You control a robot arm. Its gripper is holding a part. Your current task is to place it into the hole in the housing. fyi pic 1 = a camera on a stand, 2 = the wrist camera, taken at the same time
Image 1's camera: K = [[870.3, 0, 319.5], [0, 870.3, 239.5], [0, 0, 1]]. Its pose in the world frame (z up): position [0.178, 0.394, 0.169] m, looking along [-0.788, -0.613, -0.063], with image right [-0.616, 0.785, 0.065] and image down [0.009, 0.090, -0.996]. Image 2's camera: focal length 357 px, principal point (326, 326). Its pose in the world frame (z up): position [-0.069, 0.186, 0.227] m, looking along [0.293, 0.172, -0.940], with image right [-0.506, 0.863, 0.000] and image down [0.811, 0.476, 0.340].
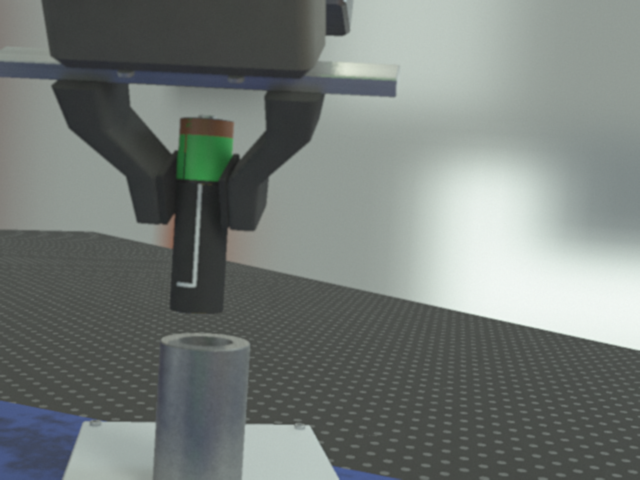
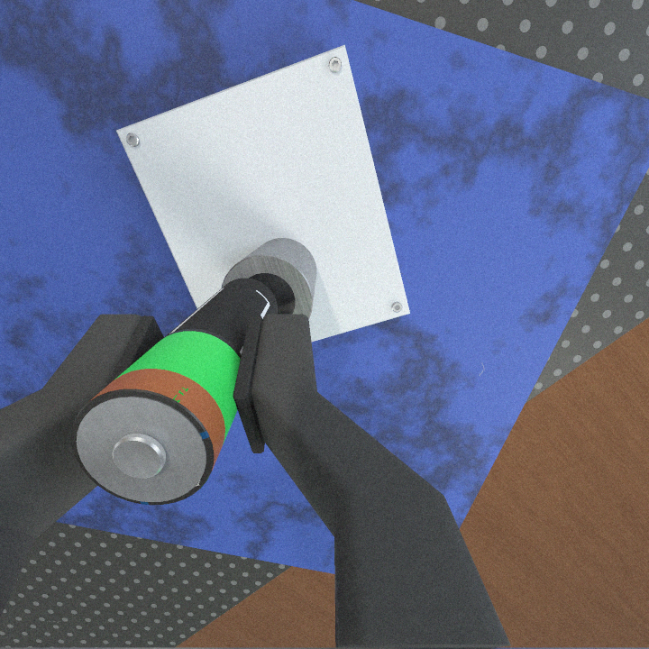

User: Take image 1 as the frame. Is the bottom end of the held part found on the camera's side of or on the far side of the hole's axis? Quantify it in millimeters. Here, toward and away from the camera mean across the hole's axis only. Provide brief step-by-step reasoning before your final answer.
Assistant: Image 1: tip at (196, 310), hole at (205, 341)
Image 2: tip at (247, 307), hole at (266, 301)
Let g be the gap along the axis, d the offset away from image 1's camera, and s the offset to the right in image 1
s ≈ -3.7 mm
In image 1 it looks 10.2 mm out along the axis: 0.98 g + 0.18 d = 10.2
In image 2 it looks -4.0 mm across the axis (right is positive): -0.73 d + 0.69 s = -4.0
Solving: g = 10.0 mm, d = 2.0 mm
=> far side, 2.0 mm
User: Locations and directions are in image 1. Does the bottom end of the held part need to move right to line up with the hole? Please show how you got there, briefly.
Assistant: Tip at (196, 310), hole at (205, 341)
Gap along the axis ≈ 10.0 mm
Pushed straight in, it lands at (194, 339)
Its miss has a component of 10.9 px left
Scale that way ≈ 2.96 px/mm
Offset = 10.9 / 2.96 = 3.7 mm
=> yes
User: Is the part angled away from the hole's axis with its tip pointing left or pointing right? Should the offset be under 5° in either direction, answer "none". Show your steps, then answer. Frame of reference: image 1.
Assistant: Tip at (196, 310)
50 mm back along its center line: (204, 164)
If it were straight, that would be at (204, 164)
The difference has a component of 0.1 px right
At about 2.99 px/mm, that's 0.1 / 2.99 = 0.0 mm
Its back end leans asin(0.0 / 50) = 0° that way
=> none
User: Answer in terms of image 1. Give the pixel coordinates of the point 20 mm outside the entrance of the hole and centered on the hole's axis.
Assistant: (208, 282)
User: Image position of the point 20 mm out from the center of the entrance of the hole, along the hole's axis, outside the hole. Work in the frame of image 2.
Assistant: (254, 321)
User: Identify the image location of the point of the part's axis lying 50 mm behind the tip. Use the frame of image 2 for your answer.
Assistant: (185, 393)
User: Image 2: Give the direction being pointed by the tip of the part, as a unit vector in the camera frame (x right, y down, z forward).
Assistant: [0.00, -0.34, 0.94]
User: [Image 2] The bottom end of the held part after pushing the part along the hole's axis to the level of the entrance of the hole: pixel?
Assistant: (253, 298)
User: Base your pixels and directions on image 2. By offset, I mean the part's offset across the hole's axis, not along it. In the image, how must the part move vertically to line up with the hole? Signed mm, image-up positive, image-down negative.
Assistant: -0.9 mm
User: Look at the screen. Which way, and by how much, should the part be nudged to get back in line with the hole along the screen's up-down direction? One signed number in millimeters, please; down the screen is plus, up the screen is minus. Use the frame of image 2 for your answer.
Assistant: +0.9 mm
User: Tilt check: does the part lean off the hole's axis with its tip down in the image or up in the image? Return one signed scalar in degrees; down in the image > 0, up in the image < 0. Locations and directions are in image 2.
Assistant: 0
